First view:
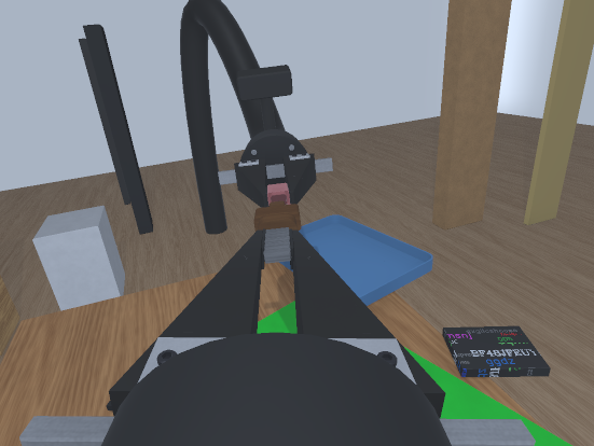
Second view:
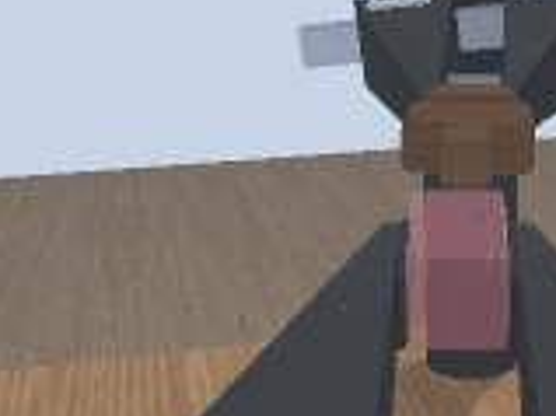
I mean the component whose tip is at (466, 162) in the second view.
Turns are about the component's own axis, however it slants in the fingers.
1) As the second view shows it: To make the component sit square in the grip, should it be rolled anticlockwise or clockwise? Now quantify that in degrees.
Anticlockwise, 7°
